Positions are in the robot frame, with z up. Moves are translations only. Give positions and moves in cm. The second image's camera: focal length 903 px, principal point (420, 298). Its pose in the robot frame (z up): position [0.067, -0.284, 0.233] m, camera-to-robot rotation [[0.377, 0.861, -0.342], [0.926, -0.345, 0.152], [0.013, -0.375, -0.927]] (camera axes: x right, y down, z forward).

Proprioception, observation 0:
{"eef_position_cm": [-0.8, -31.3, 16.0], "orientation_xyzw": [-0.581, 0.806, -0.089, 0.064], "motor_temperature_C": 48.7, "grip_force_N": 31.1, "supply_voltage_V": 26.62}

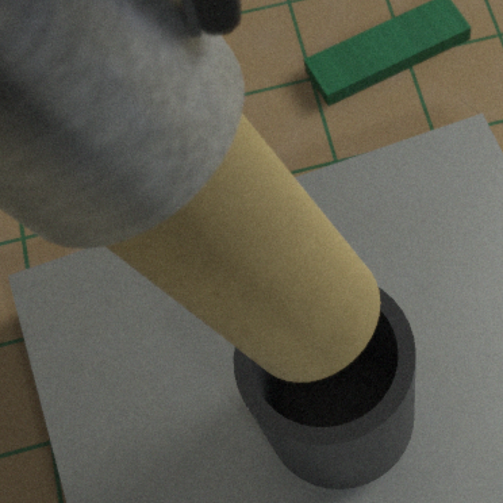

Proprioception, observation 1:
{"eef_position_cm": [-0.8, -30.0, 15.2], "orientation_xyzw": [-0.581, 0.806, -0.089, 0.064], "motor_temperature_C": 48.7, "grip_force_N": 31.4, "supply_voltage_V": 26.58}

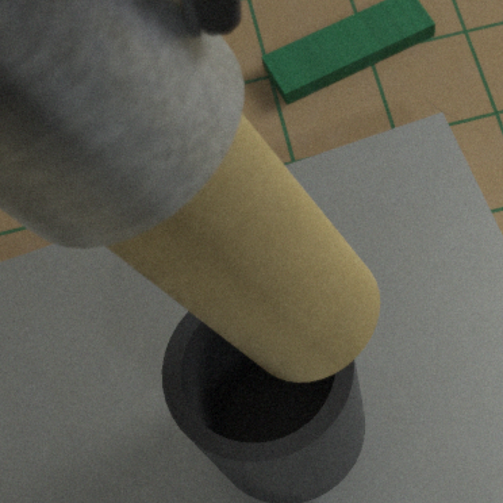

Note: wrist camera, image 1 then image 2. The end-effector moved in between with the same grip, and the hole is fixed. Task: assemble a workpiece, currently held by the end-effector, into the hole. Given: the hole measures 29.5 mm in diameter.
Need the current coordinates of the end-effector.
[-0.8, -30.0, 15.2]
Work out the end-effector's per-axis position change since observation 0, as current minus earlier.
[0.0, 1.3, -0.8]
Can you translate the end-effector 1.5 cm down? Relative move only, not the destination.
[0.0, 0.0, -1.5]
